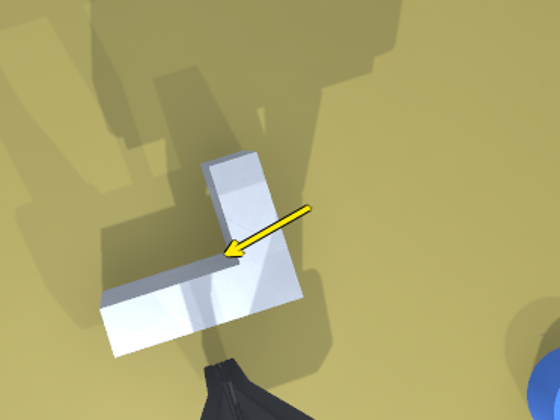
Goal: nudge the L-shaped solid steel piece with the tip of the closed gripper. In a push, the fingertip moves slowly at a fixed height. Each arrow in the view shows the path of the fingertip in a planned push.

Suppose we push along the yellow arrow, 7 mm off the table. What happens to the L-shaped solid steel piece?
It slides along with almost no turn.

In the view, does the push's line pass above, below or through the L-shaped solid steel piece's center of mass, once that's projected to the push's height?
Through it

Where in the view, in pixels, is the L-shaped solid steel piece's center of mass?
(212, 263)
